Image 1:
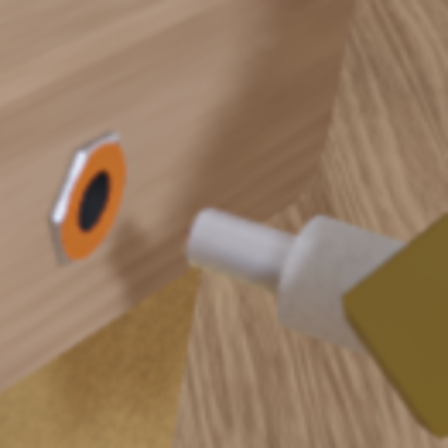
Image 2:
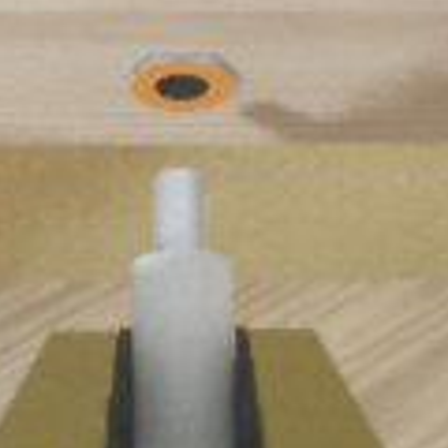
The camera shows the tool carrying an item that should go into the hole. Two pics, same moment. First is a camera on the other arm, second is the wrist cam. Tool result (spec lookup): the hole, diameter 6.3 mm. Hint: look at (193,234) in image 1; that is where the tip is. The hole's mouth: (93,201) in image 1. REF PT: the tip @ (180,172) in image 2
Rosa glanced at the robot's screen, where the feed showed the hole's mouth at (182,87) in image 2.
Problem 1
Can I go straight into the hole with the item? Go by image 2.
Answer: Yes. It's lined up and straight, so guide it straight in.
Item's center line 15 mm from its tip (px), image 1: (344,285)
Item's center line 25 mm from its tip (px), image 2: (183,395)
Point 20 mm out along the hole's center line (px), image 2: (183,254)
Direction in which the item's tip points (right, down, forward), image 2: [-0.02, -0.94, 0.33]
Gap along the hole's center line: 10.6 mm
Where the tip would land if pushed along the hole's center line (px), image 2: (180,86)
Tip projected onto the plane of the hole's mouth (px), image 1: (93,199)
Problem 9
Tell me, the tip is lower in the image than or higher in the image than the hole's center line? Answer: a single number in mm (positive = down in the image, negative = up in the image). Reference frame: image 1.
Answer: -0.1
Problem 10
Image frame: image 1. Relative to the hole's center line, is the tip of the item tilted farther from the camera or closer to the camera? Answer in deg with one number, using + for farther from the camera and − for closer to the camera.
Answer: 0
